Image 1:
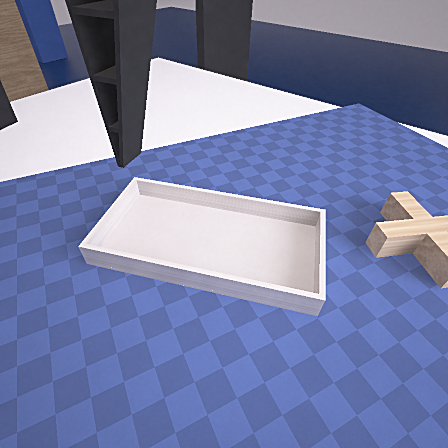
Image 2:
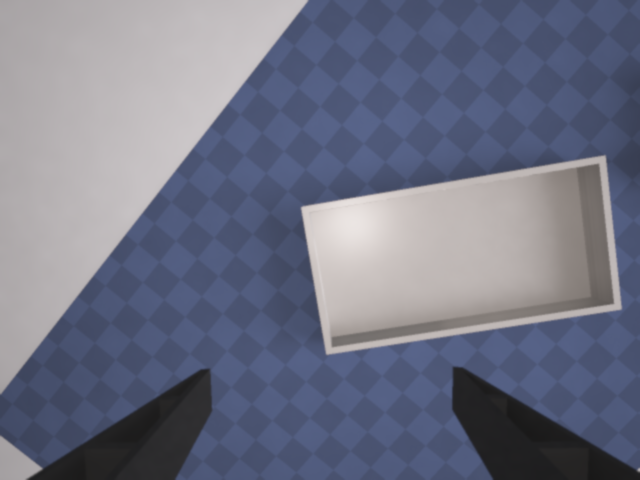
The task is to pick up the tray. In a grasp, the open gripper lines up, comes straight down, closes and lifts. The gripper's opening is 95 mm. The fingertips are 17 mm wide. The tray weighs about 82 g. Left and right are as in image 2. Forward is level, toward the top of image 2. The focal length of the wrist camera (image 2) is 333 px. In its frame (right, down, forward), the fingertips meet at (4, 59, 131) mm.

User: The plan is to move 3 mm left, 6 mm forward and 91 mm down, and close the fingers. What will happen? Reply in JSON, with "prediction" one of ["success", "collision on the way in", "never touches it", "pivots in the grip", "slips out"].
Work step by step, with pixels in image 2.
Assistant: Open fingertips: (254, 309) and (397, 308)
Their height above the table: 9 mm
Way in: clear.
The fingers overlap it by 13 mm from their tips.
Width at the pads: 6 mm
Once gripped, the pads press on it head-on.
Weight: about 82 g
Center of mass: (452, 255), 92 mm horizontally from the middle of where it's gripped
The pads can hold that.
Answer: {"prediction": "success"}

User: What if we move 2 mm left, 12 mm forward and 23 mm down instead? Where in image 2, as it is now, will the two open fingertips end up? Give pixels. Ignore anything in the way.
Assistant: (223, 339) and (428, 337)
